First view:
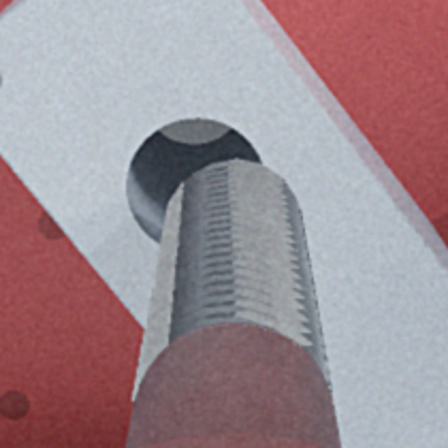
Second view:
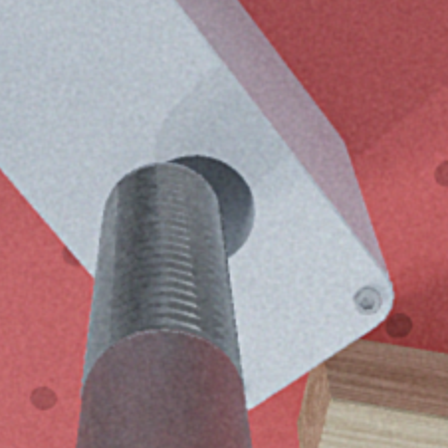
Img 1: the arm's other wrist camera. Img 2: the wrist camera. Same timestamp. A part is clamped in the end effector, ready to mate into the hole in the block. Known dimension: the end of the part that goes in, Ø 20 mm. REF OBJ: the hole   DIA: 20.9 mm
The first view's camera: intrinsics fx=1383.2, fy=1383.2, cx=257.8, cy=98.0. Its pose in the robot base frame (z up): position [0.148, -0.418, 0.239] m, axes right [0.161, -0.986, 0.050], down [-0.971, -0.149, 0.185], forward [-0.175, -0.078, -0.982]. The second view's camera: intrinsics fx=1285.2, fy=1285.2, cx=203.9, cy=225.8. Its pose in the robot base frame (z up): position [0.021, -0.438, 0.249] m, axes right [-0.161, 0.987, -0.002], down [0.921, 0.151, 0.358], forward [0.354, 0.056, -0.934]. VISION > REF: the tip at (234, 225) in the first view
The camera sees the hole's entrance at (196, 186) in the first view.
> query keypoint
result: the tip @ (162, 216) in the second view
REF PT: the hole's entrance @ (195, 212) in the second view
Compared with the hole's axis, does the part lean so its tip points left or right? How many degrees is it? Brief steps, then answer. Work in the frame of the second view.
Tip at (162, 216)
50 mm back along its center line: (163, 349)
If it were straight, that would be at (150, 353)
The difference has a component of 13.0 px right
At about 7.78 px/mm, that's 13.0 / 7.78 = 1.7 mm
Its back end leans asin(1.7 / 50) = 2° that way, so its tip points left
=> left, 2°
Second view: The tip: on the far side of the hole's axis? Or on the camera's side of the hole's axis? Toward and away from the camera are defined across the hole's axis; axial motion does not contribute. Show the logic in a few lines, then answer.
The second view: tip at (162, 216), hole at (195, 212)
The first view: tip at (234, 225), hole at (196, 186)
Let g be the gap along the axis, d the offset away from the second view's camera, and s the offset to the right in the second view
s ≈ -5.5 mm
In the second view it looks 0.8 mm out along the axis: 0.35 g + 0.94 d + 0.03 s = 0.8
In the first view it looks 5.6 mm out along the axis: 0.25 g - 0.97 d - 0.07 s = 5.6
Solving: g = 10.2 mm, d = -2.8 mm
=> camera's side
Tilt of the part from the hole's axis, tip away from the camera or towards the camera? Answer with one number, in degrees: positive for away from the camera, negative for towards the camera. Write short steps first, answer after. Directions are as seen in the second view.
If it were straight, the part would be seen about 21° from end-on
It's seen about 20° from end-on
Its back end leans 21 - 20 = 1° towards the camera, so its tip points away from the camera
=> 1
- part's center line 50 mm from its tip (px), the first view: (234, 360)
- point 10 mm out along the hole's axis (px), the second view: (194, 233)
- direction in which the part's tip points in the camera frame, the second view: [-0.03, -0.35, 0.94]
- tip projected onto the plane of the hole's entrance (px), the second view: (164, 195)
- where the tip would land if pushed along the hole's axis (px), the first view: (232, 206)
